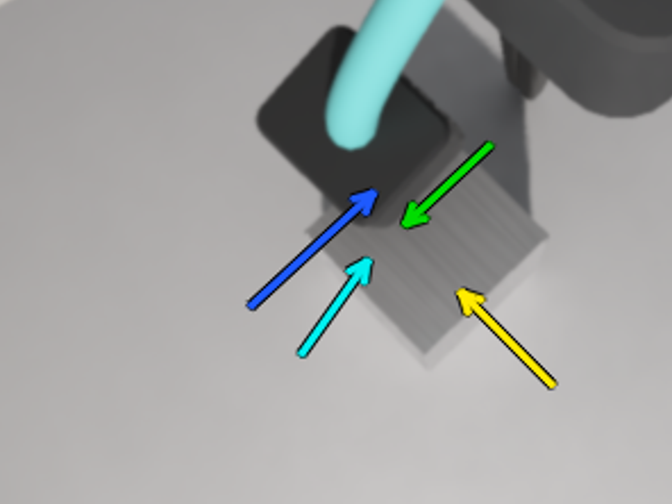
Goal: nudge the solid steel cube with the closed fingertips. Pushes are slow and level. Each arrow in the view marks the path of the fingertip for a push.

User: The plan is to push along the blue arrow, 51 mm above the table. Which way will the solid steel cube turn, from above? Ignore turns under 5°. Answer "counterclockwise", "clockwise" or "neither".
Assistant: clockwise
